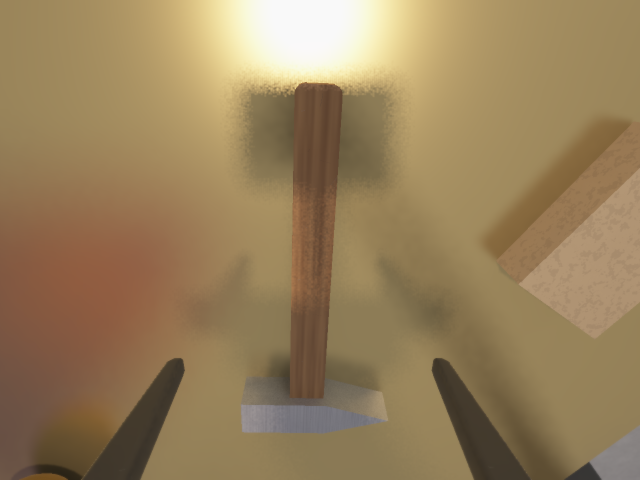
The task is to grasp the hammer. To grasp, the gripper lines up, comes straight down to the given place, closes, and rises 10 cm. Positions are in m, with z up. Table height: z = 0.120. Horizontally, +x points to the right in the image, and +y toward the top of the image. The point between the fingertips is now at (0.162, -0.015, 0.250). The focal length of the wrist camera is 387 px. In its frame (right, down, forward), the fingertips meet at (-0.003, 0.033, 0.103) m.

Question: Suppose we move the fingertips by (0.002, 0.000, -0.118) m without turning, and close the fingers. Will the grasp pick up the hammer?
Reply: No.

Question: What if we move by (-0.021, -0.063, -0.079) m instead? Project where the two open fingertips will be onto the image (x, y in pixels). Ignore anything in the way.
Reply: (206, 354) and (334, 354)

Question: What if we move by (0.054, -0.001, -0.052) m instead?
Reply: (363, 271) and (529, 272)

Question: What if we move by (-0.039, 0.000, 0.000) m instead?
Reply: (33, 367) and (286, 367)

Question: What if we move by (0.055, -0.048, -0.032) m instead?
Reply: (368, 403) and (534, 402)
